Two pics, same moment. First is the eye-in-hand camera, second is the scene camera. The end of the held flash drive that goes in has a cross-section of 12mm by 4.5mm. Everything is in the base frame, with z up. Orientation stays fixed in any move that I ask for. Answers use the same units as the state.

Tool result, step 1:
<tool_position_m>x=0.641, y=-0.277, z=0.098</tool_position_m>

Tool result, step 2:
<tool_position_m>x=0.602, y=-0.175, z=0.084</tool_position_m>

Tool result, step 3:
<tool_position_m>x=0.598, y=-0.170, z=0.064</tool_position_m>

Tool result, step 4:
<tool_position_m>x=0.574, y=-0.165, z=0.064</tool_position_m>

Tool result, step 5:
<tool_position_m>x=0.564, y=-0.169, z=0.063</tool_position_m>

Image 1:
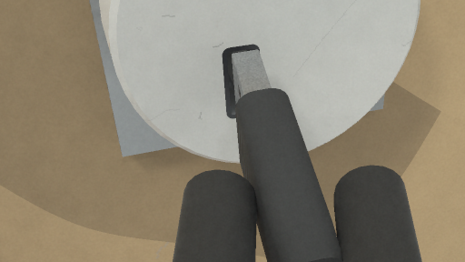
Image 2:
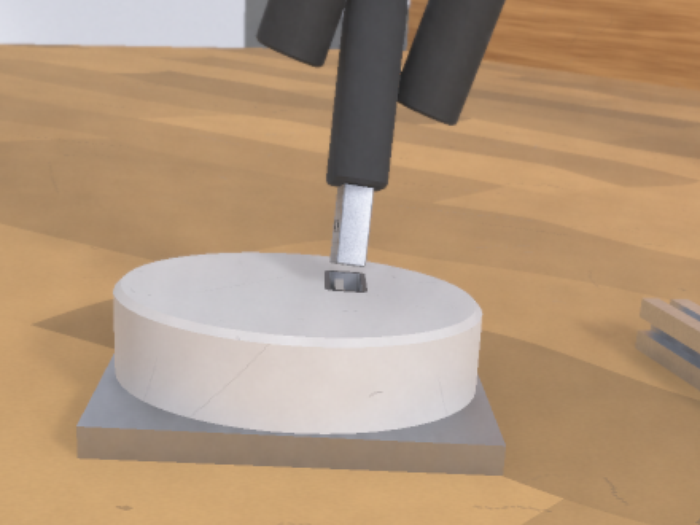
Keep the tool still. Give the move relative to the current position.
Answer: x=0.000, y=0.000, z=0.000
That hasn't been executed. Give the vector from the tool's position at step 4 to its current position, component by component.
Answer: x=-0.010, y=-0.004, z=-0.001
